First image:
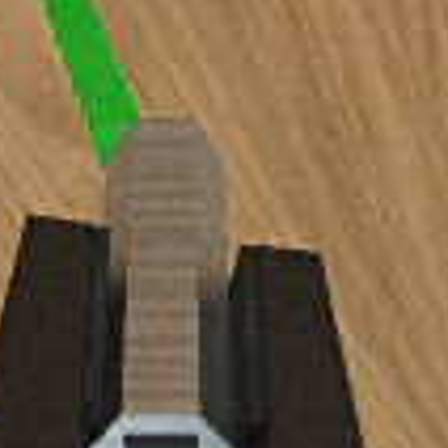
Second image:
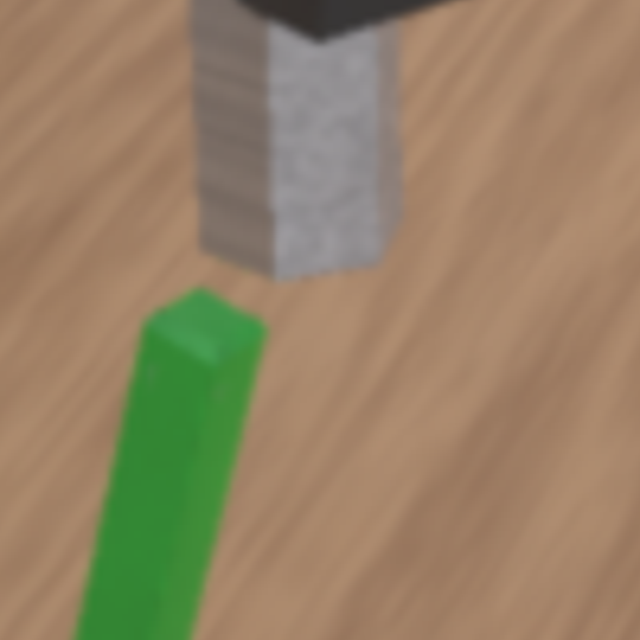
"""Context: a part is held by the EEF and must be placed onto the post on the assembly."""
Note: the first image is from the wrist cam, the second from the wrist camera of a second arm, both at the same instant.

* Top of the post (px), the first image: (121, 147)
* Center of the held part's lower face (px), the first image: (165, 157)
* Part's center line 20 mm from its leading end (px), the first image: (163, 275)
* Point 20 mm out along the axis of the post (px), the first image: (162, 249)
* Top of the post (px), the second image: (208, 313)
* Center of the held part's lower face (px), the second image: (300, 238)
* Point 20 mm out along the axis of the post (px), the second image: (266, 66)
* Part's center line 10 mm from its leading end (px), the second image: (297, 100)
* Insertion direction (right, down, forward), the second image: [-0.06, 0.79, 0.62]
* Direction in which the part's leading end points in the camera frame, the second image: [0.13, 0.88, 0.45]
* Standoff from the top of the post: 7.4 mm
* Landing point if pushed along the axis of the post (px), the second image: (278, 327)
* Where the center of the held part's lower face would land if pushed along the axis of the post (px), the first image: (149, 122)

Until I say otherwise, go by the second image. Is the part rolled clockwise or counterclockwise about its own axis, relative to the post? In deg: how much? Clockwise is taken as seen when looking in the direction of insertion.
8° clockwise

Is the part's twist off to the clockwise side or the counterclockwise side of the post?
clockwise

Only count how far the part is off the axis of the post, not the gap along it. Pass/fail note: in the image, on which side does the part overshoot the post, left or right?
Right

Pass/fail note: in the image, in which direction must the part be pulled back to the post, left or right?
Left
